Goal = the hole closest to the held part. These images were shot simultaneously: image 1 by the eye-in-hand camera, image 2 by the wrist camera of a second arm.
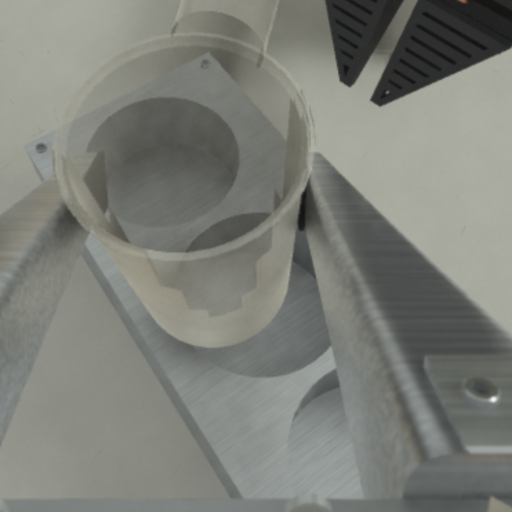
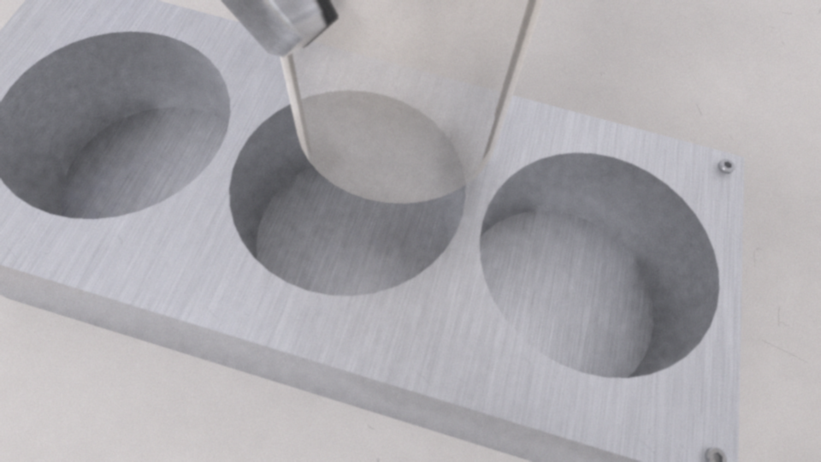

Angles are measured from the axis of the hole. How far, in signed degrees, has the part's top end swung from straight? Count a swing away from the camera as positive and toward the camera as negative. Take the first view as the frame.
-4°
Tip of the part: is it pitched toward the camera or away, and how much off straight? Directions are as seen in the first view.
Away, 4°
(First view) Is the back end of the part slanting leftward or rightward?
It slants leftward.
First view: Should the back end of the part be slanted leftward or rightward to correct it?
It should be slanted rightward.
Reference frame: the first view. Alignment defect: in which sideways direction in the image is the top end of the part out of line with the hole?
Left
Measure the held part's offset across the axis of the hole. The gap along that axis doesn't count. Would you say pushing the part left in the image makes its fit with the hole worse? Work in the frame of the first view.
Yes
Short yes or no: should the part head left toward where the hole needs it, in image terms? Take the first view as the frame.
No
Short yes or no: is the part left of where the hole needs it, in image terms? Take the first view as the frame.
Yes
